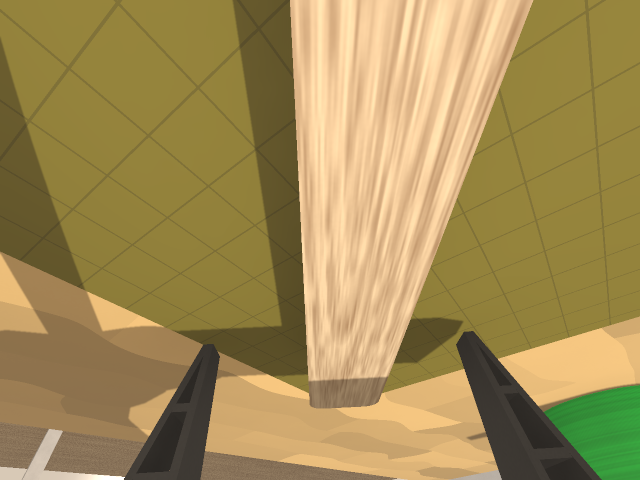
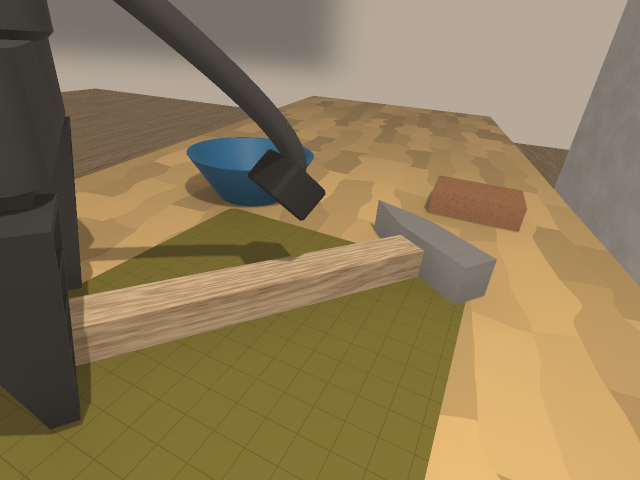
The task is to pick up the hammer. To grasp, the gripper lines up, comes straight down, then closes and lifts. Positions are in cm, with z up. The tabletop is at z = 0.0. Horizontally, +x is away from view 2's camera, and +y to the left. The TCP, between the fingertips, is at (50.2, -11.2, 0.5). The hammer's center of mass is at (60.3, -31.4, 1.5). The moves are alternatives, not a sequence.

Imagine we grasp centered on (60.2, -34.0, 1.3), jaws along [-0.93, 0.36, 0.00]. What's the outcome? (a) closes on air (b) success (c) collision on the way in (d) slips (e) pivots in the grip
e

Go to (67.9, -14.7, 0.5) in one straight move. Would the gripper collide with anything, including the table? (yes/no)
yes

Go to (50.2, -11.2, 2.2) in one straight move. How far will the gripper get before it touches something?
All the way

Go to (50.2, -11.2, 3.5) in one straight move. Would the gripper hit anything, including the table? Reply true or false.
false

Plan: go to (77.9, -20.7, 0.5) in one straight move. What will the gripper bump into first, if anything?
The hammer

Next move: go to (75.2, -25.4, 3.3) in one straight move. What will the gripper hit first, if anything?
The hammer
